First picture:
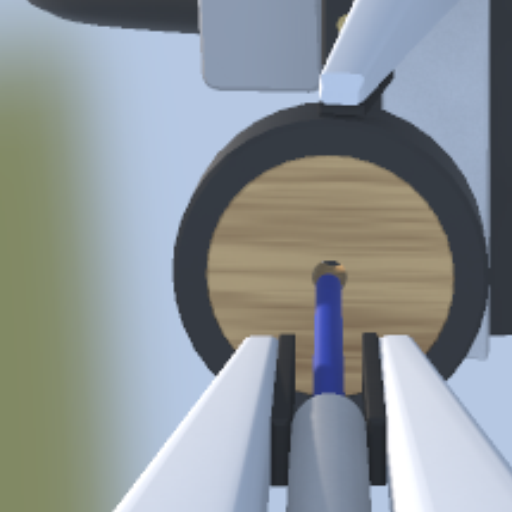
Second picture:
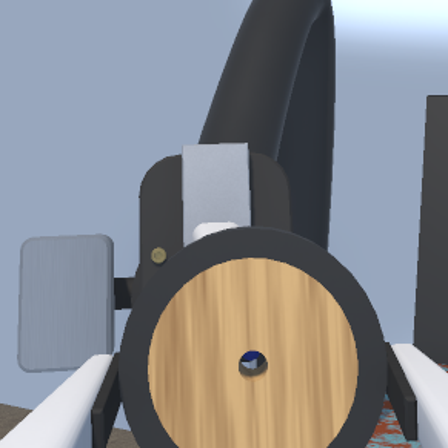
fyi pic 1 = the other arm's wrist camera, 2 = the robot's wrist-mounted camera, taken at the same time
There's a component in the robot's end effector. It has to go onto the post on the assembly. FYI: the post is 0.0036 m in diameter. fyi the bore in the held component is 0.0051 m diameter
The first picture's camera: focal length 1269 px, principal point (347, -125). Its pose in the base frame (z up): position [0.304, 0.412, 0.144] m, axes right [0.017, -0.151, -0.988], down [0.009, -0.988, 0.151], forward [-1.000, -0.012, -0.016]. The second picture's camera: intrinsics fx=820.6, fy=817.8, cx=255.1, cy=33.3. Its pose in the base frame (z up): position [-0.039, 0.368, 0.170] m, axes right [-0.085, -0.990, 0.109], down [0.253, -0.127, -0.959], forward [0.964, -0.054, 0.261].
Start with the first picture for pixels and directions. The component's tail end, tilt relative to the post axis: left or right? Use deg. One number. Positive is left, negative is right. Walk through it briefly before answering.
Leading end at (329, 277)
10 mm back along its center line: (333, 250)
If it were straight, that would be at (329, 255)
The difference has a component of 4.3 px right
At about 6.57 px/mm, that's 4.3 / 6.57 = 0.7 mm
Its tail end leans asin(0.7 / 10) = 4° that way, so its leading end points left
Answer: -4
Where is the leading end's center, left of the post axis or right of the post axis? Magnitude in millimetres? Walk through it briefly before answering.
Leading end at (329, 277), post at (328, 284)
Gap along the axis ≈ 3.4 mm
Pushed straight on, it lands at (329, 285)
Its miss has a component of 1.1 px right
Scale that way ≈ 7.06 px/mm
Offset = 1.1 / 7.06 = 0.2 mm
Answer: Right, 0.2 mm
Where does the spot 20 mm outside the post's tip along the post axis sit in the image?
(328, 242)
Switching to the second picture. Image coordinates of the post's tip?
(250, 350)
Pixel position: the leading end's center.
(252, 354)
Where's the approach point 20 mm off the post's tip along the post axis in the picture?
(260, 365)
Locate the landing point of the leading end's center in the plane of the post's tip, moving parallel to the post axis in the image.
(251, 351)
